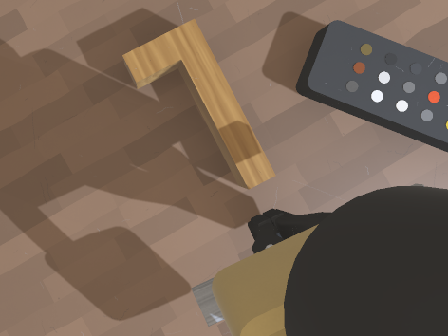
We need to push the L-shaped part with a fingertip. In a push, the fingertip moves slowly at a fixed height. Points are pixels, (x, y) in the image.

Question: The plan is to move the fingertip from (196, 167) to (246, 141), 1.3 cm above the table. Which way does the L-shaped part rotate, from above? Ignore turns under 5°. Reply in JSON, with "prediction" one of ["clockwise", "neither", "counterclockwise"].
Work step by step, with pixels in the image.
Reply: In the image, it goes mostly right.
The center of mass is at (202, 96).
The push's line passes below the center of mass.
Pushing right, below the center of mass, turns it counterclockwise.
Answer: {"prediction": "counterclockwise"}
